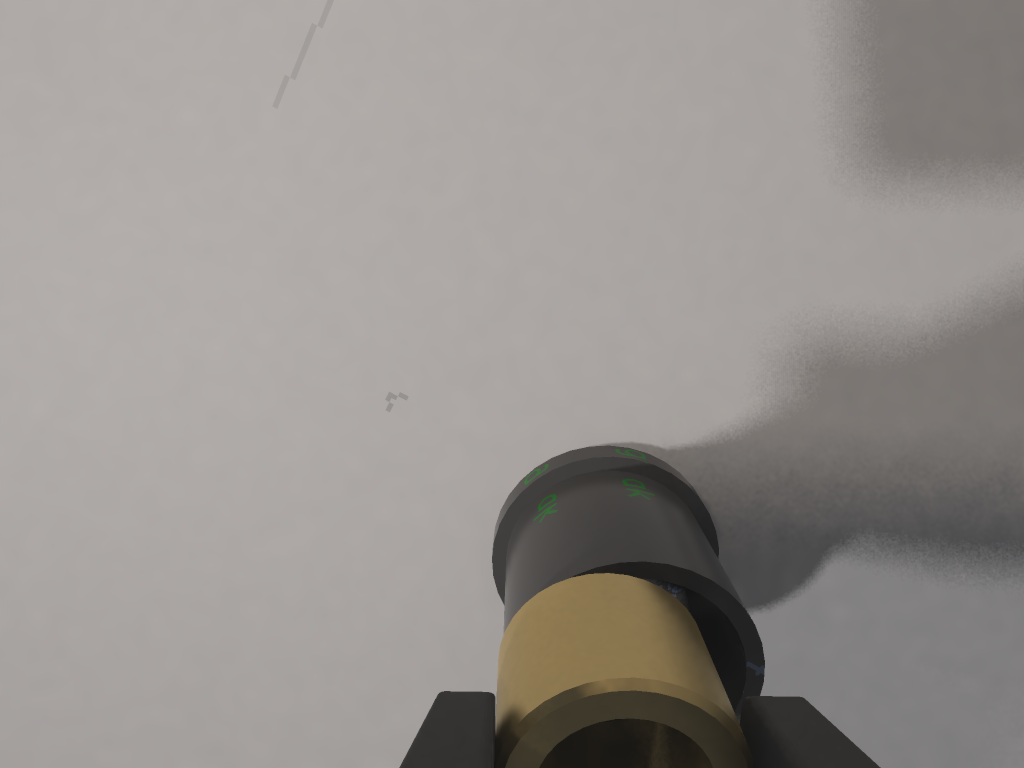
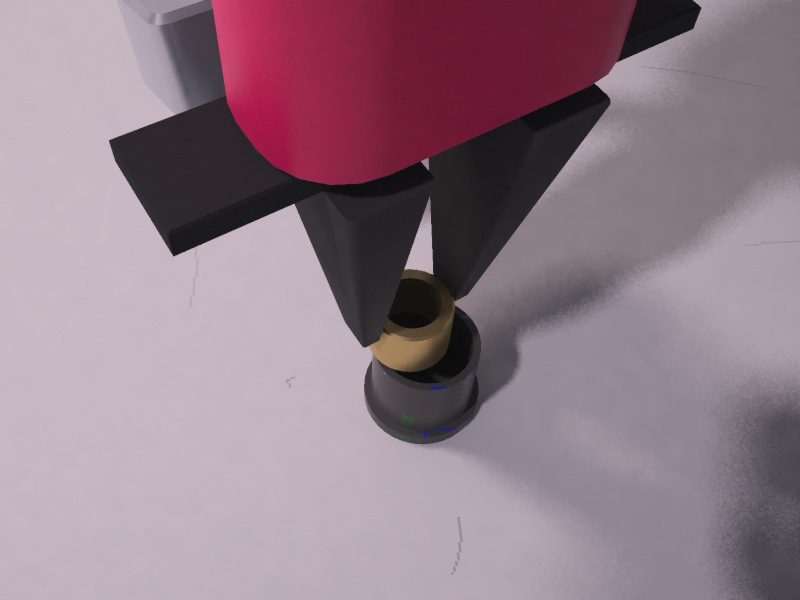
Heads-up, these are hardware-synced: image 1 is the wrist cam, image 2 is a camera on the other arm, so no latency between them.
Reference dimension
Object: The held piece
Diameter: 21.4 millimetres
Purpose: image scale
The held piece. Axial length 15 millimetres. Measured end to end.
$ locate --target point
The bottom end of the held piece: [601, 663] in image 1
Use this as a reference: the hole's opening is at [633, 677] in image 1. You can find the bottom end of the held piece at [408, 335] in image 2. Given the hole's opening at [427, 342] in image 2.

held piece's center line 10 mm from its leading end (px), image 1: [615, 741]
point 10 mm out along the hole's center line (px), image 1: [651, 753]
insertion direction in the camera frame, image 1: [0.01, -0.27, 0.96]
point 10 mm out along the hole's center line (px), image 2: [429, 321]
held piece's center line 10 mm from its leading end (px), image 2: [410, 314]
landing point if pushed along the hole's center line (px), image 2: [407, 339]
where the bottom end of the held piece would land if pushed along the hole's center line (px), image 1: [598, 651]

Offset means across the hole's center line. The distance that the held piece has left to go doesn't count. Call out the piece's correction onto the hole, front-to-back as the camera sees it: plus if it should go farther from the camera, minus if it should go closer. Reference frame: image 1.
+4 mm

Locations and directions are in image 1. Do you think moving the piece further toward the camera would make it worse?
Yes
